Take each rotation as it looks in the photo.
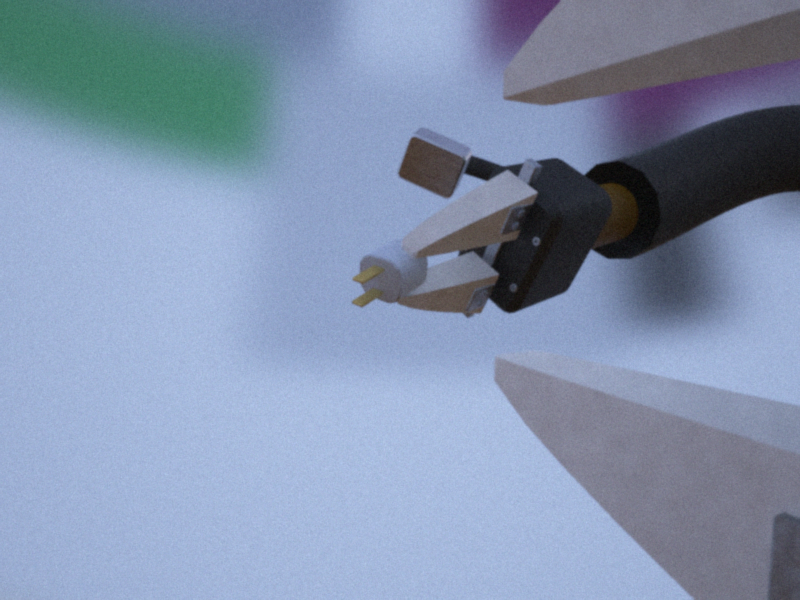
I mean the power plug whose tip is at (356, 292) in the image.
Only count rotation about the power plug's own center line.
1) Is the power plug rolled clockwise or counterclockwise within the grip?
Counterclockwise
